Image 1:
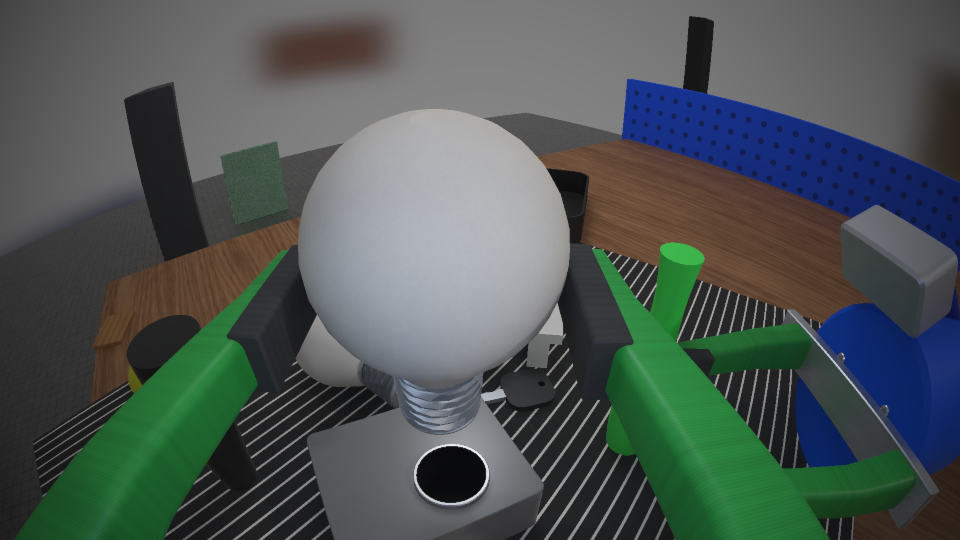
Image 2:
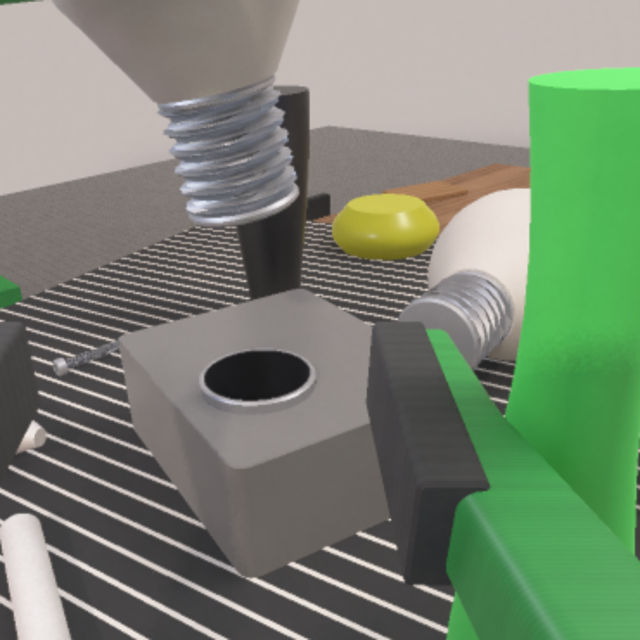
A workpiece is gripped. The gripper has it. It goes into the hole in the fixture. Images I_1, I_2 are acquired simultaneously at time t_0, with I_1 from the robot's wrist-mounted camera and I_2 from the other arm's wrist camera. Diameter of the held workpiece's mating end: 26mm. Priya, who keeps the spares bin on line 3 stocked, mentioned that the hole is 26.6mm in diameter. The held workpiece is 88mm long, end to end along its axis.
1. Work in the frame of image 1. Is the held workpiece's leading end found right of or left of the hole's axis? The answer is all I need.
left
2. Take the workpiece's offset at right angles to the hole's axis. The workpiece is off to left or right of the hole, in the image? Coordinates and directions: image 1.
Left
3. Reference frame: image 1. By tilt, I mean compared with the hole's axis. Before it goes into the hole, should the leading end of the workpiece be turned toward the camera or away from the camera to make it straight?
toward
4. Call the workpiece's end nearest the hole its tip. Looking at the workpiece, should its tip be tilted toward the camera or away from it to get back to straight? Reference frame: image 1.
toward
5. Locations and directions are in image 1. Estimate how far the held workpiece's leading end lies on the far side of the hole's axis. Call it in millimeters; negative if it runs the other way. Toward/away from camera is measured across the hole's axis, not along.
0.3
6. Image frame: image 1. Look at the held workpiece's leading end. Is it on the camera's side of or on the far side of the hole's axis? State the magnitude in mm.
0.3 mm to the far side
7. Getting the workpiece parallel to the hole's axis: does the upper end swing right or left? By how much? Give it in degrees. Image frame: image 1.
1 degree left
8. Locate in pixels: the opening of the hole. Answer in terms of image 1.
[451, 473]
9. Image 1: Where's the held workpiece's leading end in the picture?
[439, 401]
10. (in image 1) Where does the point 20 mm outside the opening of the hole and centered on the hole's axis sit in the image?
[448, 442]
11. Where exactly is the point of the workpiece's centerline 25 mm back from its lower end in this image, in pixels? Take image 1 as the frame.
[437, 350]
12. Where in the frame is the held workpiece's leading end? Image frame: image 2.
[244, 206]
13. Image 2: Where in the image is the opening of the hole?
[257, 373]
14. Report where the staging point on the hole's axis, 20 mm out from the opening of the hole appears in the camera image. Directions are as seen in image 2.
[251, 298]
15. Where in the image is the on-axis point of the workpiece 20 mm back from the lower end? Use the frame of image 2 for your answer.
[222, 115]
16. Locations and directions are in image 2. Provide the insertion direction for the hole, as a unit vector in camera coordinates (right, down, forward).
[0.06, 0.88, 0.46]
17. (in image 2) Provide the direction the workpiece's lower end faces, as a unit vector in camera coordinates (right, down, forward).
[0.21, 0.84, 0.50]
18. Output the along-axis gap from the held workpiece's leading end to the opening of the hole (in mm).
41.5
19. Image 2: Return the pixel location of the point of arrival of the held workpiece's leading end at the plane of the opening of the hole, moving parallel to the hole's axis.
[257, 370]
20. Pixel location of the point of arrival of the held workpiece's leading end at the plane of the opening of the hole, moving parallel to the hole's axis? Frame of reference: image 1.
[446, 472]
